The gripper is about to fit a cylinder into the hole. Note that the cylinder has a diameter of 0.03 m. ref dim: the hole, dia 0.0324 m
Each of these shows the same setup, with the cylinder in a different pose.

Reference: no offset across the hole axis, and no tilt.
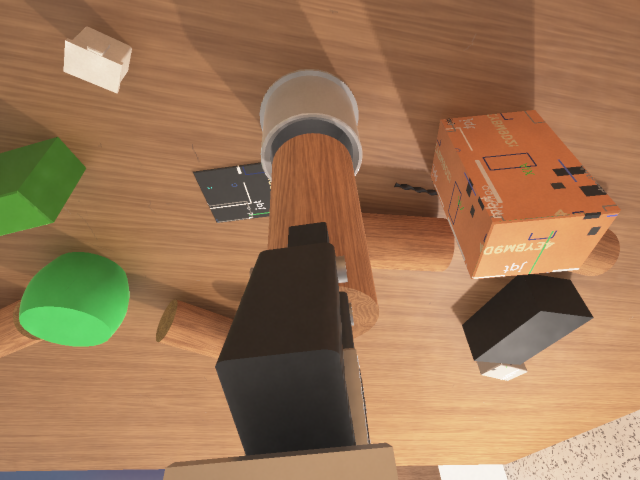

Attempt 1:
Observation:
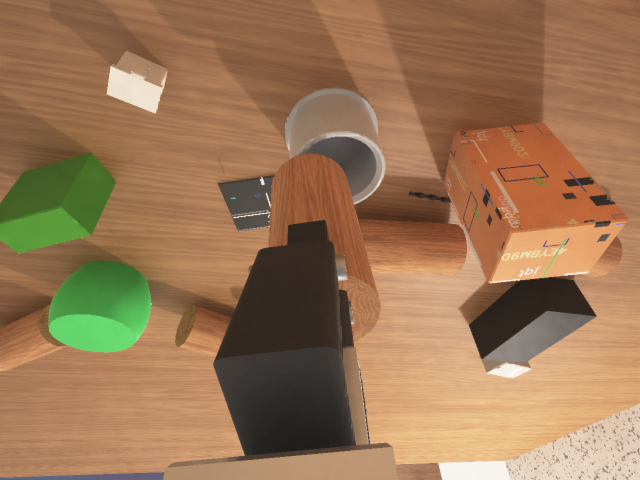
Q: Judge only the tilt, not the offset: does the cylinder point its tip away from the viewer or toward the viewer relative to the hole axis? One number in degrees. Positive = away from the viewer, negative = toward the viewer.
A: 10
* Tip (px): (310, 189)
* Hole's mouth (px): (338, 173)

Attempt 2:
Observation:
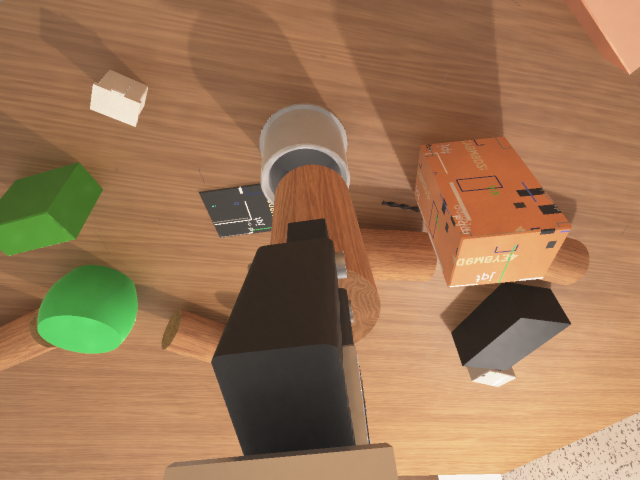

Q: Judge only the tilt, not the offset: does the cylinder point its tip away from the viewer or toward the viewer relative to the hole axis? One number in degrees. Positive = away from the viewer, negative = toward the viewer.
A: 13

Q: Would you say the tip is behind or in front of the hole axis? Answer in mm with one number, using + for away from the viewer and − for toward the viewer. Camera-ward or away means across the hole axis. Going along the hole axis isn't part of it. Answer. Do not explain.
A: -3.7
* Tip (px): (312, 200)
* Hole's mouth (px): (305, 183)

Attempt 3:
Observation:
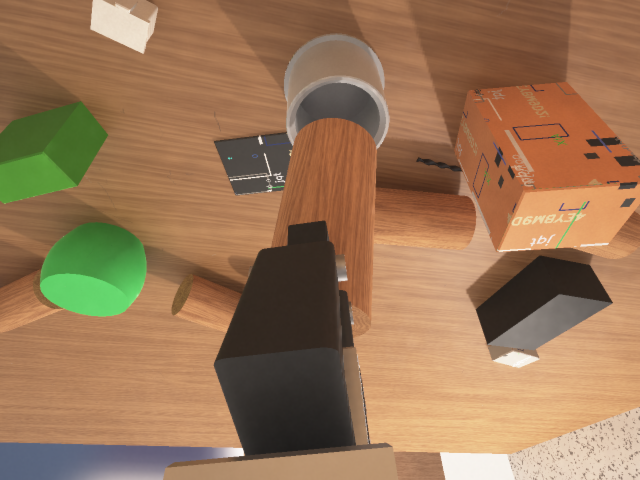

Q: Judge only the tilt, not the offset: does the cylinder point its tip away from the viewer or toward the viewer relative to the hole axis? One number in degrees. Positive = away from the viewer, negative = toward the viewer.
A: -5

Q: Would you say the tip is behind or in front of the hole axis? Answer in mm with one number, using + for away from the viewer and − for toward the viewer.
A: 1.9
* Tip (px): (334, 152)
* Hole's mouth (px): (337, 126)

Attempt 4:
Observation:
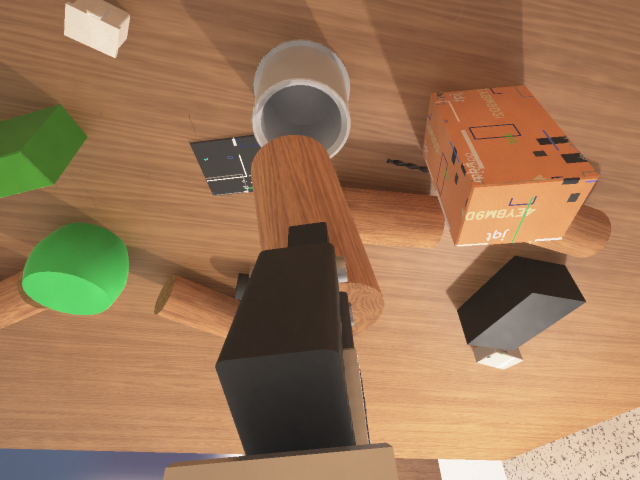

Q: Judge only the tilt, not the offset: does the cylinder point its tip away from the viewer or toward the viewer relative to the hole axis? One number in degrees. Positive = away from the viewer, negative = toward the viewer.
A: 1

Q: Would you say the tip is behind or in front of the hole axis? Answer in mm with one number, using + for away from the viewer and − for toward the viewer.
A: 6.4
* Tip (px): (291, 170)
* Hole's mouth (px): (301, 127)

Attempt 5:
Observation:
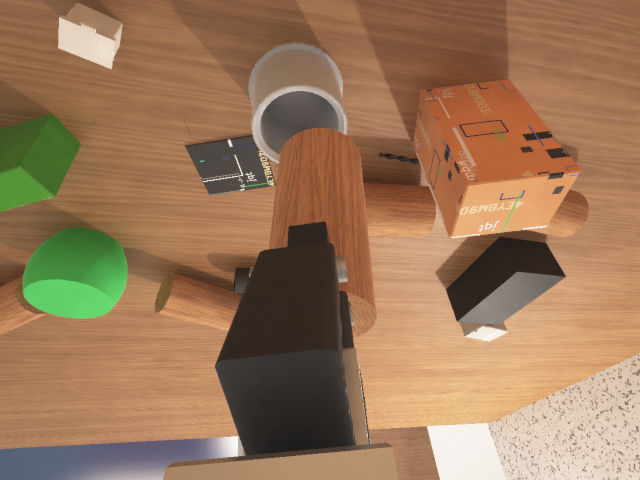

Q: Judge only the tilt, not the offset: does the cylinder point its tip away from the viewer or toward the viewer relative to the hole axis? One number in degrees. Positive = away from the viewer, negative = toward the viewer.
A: 1

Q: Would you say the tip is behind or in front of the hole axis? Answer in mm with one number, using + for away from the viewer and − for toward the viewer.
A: -0.5
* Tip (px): (320, 162)
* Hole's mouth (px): (300, 130)

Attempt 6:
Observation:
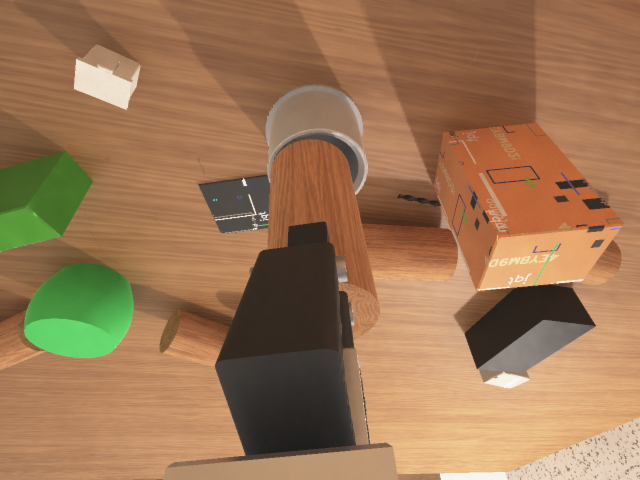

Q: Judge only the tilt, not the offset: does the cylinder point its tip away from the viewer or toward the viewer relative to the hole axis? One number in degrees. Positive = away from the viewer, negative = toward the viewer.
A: 2

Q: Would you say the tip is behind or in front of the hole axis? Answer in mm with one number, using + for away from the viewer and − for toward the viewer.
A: -2.0
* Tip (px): (310, 174)
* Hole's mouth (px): (318, 174)

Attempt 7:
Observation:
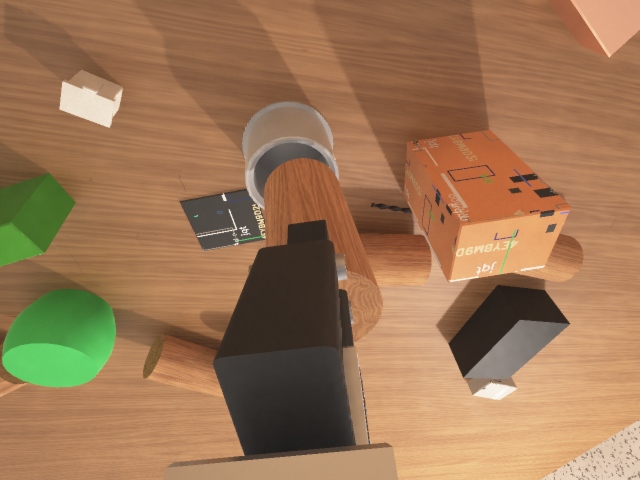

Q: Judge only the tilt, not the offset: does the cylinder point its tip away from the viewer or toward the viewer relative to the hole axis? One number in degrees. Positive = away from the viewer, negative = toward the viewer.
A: 5

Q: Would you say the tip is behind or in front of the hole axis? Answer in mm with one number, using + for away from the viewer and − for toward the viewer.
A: -0.3
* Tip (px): (302, 193)
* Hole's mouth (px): (292, 180)
